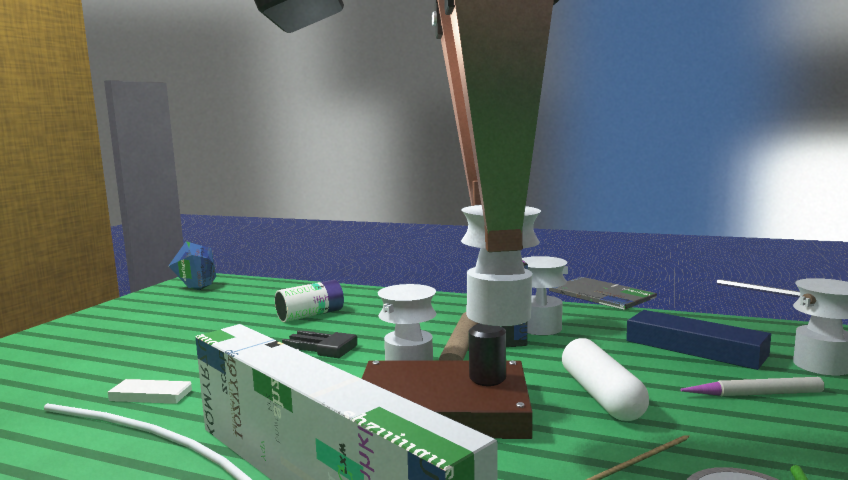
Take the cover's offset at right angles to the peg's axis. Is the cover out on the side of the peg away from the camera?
No
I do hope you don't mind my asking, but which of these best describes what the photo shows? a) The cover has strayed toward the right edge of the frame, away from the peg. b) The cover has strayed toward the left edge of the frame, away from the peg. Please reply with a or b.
a
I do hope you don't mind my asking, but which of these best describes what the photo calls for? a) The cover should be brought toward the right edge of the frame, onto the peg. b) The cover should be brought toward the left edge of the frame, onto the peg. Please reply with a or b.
b
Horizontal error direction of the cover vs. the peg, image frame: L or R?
R
